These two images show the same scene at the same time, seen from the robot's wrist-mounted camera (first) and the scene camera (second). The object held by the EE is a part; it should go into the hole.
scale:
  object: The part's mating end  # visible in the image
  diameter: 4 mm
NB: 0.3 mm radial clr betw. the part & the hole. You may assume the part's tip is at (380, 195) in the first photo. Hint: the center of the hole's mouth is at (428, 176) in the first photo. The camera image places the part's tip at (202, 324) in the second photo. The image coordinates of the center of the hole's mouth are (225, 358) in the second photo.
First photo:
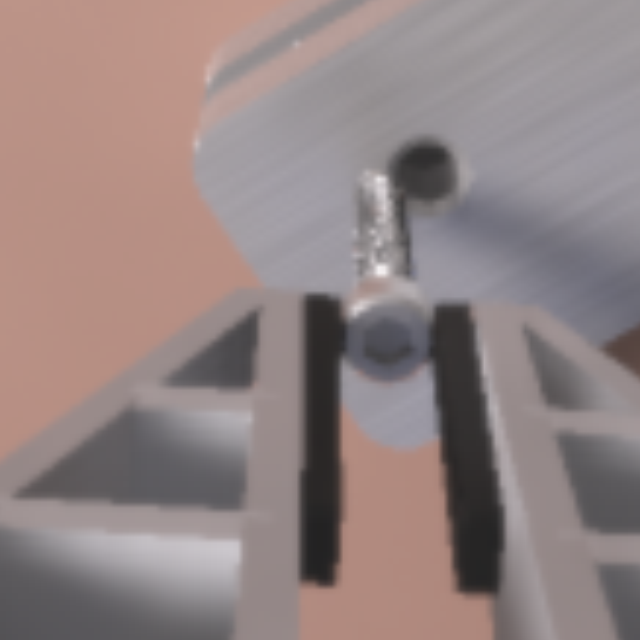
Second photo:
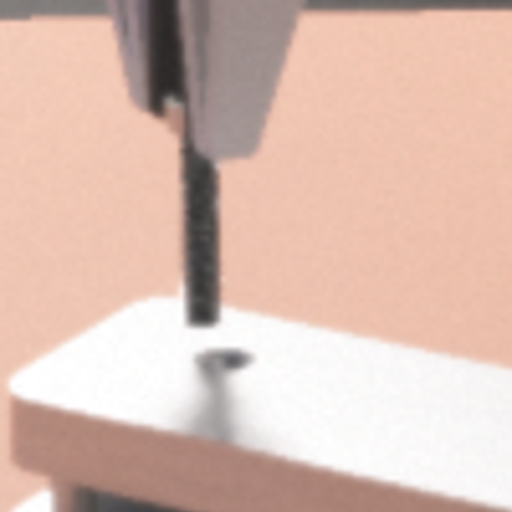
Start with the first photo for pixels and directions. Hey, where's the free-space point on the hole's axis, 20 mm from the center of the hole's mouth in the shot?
(442, 284)
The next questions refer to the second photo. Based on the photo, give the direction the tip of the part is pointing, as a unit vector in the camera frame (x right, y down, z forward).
[0.02, 0.87, 0.49]
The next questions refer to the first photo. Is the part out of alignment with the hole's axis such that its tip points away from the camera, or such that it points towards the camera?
towards
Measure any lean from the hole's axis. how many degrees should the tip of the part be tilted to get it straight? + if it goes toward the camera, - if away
-2°
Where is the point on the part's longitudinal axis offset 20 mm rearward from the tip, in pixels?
(386, 317)
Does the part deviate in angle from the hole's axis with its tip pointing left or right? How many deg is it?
0 degrees
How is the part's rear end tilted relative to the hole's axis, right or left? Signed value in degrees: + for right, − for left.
0
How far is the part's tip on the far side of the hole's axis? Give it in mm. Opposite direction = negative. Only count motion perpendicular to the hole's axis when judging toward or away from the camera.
+0.2
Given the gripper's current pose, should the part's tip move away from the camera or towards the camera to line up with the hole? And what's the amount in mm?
towards, 0.2 mm
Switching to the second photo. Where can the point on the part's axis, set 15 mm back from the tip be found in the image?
(199, 179)
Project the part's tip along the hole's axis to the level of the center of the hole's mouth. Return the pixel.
(202, 347)
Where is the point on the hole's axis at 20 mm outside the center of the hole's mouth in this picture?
(228, 164)
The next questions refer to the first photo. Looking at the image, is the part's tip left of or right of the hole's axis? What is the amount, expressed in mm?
left, 3.7 mm
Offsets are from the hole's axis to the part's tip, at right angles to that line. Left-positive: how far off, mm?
3.7 mm
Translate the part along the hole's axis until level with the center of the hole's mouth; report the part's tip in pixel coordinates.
(379, 183)
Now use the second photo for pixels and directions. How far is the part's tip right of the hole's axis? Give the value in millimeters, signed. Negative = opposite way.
-2.3
